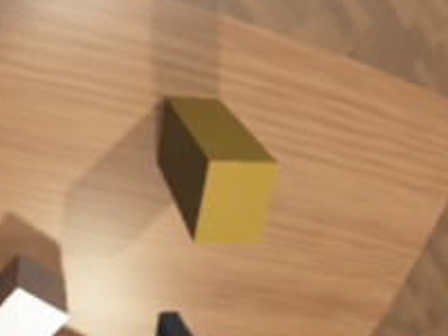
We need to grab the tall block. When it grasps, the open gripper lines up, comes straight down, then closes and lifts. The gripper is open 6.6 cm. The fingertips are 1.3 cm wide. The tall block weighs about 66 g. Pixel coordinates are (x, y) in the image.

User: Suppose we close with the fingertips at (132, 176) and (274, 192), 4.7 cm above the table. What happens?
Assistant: It's held firmly, and lifts cleanly.
